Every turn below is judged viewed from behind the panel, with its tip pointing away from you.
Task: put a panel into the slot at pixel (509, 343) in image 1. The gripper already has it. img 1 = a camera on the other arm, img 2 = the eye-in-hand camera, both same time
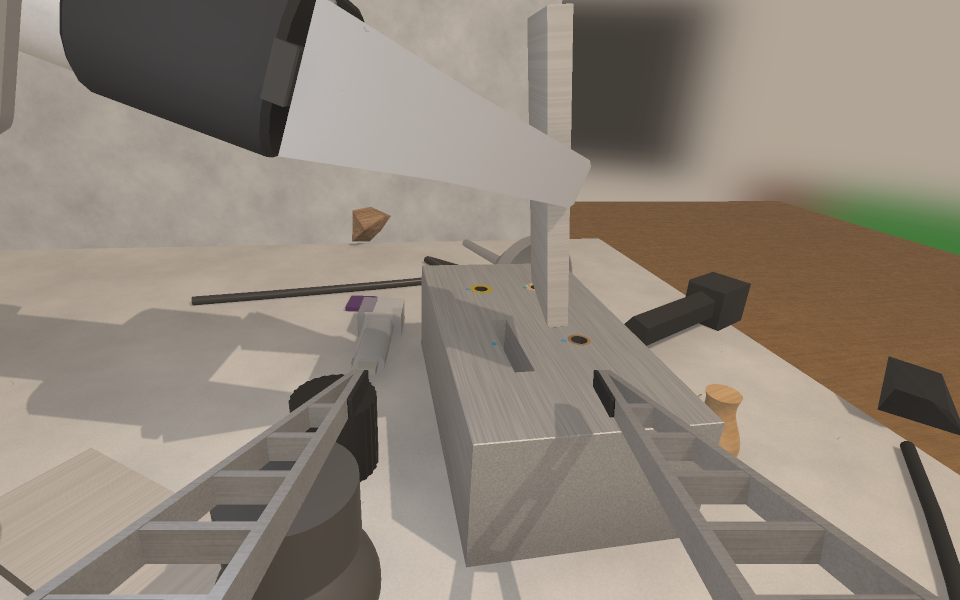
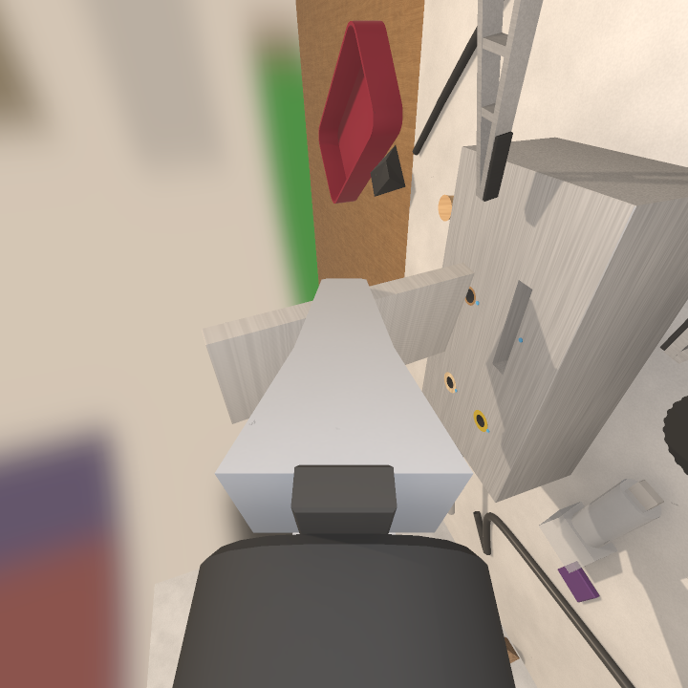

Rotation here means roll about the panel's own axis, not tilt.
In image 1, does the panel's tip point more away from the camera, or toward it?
Away
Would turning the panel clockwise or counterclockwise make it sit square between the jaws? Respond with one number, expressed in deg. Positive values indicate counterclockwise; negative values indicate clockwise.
0
